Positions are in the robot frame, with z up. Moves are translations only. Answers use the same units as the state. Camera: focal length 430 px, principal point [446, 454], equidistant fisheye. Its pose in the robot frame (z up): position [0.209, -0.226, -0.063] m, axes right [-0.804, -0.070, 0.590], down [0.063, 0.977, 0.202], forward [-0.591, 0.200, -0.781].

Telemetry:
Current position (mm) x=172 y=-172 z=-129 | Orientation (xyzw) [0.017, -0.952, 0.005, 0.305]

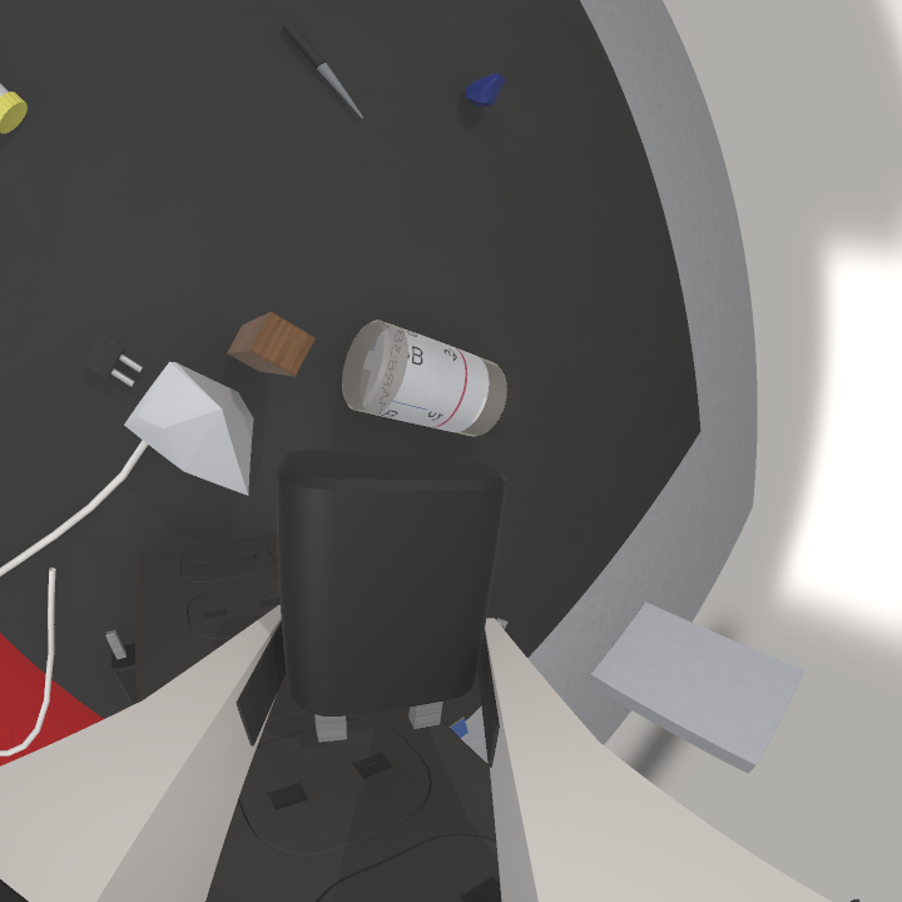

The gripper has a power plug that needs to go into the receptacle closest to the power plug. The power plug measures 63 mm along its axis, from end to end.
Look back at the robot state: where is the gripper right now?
x=172 y=-172 z=-129
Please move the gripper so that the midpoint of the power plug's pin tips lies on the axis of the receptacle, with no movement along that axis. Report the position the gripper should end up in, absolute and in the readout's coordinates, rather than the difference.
x=186 y=-171 z=-128
